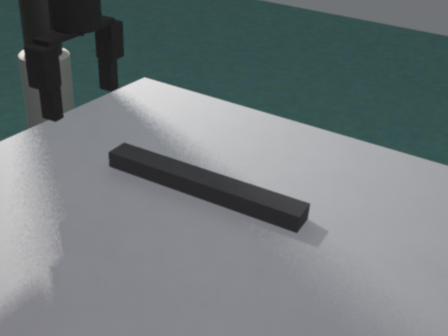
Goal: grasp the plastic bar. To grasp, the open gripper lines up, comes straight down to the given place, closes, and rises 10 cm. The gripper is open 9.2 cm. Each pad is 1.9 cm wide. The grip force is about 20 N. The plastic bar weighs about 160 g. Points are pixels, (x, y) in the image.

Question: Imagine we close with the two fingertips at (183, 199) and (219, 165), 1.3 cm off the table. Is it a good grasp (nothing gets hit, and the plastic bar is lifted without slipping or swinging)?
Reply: Yes
